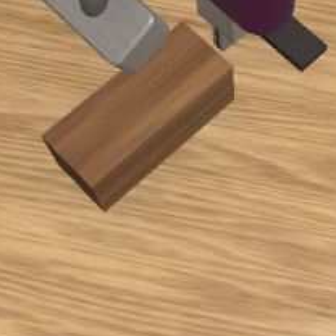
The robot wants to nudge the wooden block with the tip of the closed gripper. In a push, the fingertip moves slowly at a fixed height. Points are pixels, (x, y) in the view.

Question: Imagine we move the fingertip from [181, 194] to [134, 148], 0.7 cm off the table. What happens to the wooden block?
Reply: It slides, and turns clockwise by about 10° (seen from above).
